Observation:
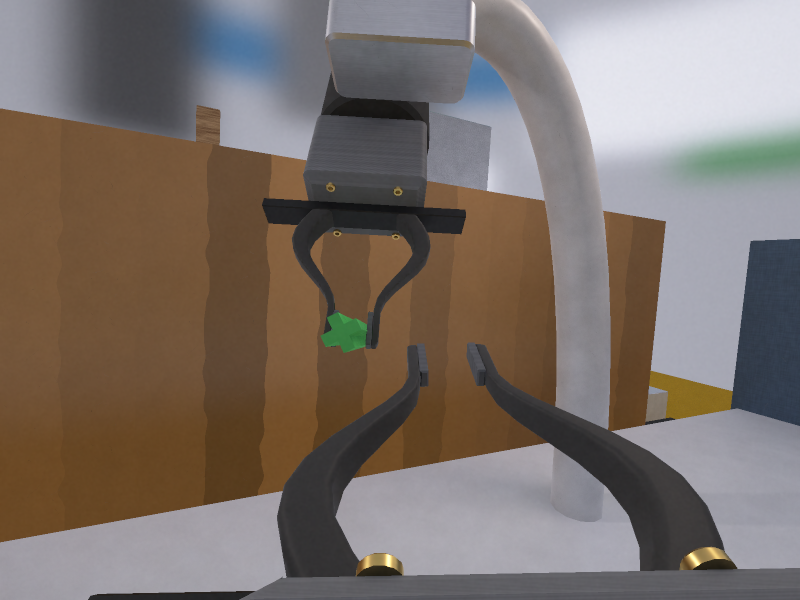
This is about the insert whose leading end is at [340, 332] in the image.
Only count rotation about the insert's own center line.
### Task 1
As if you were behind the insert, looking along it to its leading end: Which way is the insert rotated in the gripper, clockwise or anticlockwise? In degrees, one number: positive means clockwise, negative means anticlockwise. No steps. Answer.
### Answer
29
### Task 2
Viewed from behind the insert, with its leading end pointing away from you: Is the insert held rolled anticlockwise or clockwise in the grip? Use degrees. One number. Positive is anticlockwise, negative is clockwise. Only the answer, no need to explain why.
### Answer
-29
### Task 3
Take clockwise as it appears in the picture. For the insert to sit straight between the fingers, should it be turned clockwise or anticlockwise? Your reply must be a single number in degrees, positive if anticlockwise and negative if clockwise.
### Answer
-29
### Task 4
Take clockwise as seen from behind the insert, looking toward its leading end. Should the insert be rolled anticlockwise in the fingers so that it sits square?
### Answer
Yes
